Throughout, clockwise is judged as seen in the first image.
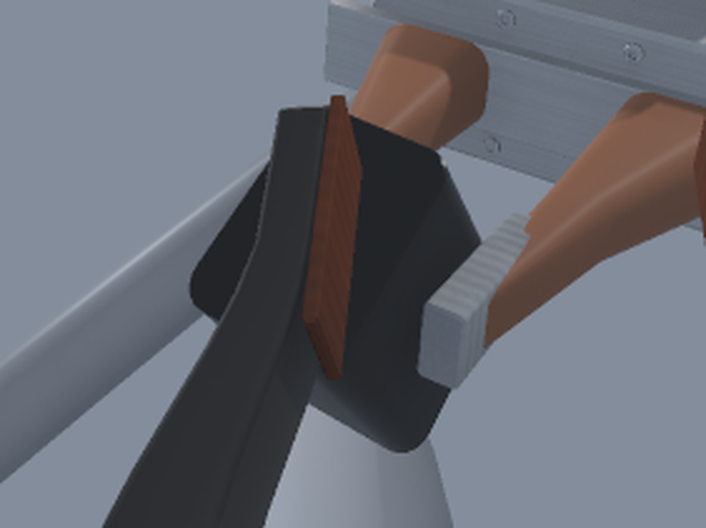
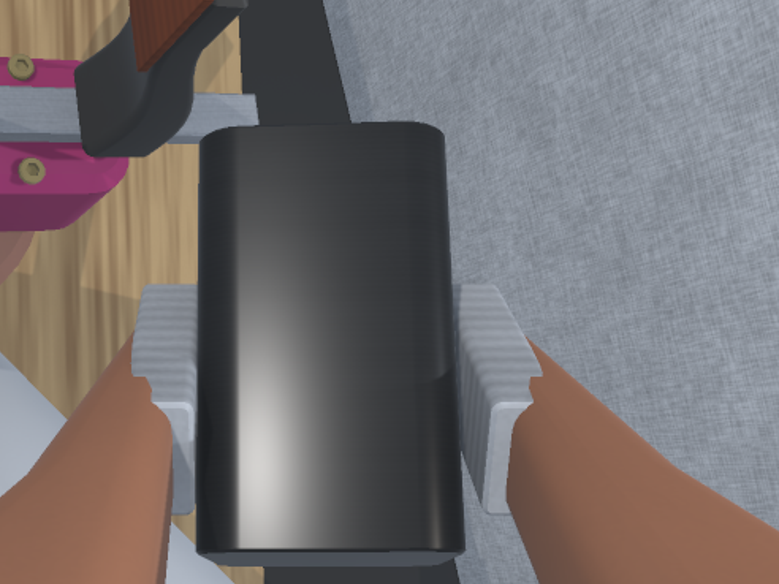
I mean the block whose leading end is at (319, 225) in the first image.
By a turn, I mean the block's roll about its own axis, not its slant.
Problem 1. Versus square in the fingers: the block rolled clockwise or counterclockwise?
clockwise
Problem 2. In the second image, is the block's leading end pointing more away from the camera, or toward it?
away
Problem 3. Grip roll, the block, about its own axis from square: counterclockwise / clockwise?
clockwise
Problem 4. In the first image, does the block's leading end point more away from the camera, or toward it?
toward
